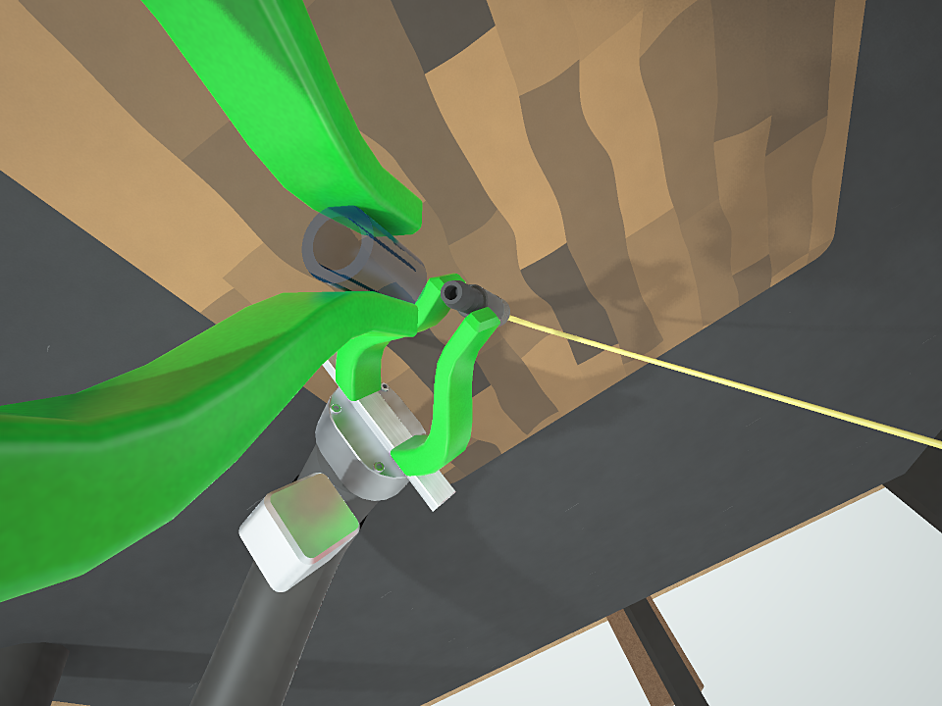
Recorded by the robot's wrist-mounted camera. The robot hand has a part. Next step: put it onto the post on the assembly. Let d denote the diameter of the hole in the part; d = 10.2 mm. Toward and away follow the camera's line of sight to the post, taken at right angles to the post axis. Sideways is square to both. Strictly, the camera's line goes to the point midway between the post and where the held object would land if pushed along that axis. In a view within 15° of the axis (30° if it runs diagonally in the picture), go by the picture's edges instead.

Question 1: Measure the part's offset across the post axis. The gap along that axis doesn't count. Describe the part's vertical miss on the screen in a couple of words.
Too far down
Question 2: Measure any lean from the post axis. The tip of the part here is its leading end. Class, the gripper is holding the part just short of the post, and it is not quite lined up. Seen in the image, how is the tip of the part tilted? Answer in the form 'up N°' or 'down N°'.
down 5.7°
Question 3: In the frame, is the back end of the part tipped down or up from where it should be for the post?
up
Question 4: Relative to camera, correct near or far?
Far
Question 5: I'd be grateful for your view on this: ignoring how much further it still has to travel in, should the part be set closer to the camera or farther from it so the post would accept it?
farther
